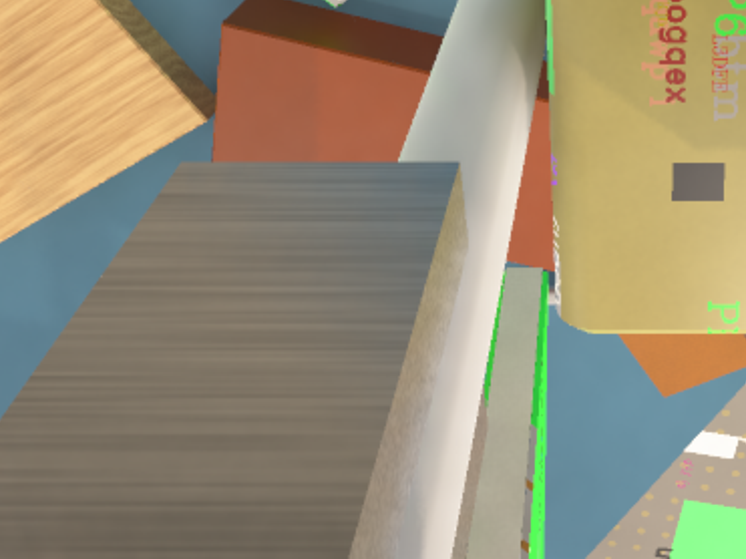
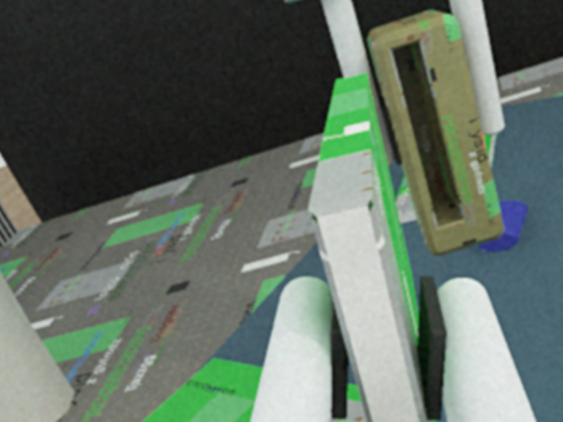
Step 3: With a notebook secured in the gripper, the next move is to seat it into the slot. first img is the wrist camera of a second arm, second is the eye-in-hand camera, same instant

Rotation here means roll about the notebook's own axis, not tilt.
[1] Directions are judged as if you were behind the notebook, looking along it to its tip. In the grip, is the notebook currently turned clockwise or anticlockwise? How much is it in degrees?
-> 13.9° anticlockwise

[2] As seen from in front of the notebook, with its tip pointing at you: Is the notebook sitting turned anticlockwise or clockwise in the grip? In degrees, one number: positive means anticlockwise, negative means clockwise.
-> -13.9

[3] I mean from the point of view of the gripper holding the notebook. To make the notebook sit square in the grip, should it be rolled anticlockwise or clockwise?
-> Clockwise

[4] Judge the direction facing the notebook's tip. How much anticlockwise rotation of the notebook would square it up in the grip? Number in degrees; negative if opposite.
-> 13.9
